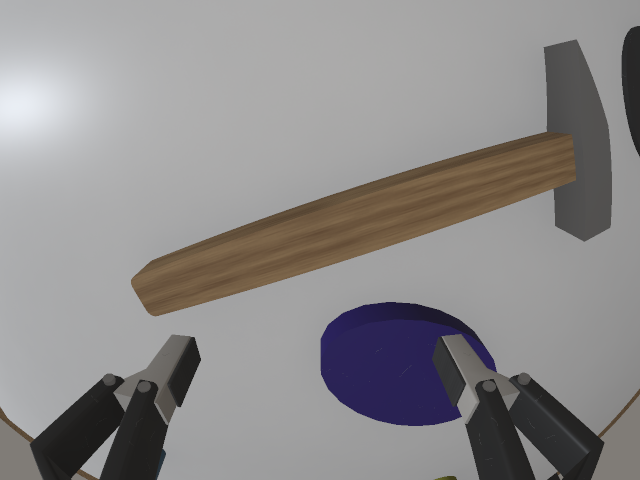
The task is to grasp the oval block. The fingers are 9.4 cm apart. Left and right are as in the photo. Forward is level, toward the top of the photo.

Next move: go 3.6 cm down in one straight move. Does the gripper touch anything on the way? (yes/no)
yes
